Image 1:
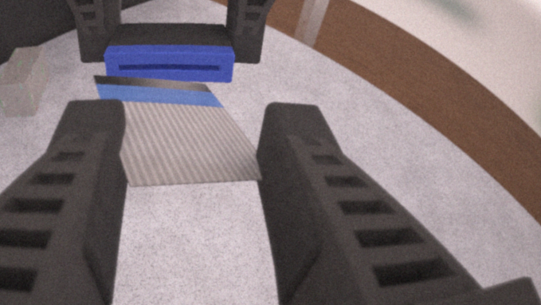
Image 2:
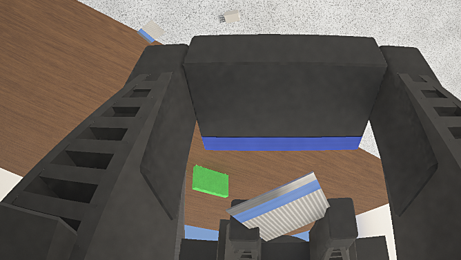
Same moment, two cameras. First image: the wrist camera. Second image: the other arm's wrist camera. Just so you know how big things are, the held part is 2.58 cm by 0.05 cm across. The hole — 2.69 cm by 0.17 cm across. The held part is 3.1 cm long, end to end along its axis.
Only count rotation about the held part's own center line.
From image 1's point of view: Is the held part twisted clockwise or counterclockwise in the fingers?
clockwise
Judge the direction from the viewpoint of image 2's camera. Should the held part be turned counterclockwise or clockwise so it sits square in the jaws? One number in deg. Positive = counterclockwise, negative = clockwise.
-17
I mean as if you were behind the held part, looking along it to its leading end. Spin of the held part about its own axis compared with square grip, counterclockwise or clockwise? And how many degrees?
17° clockwise
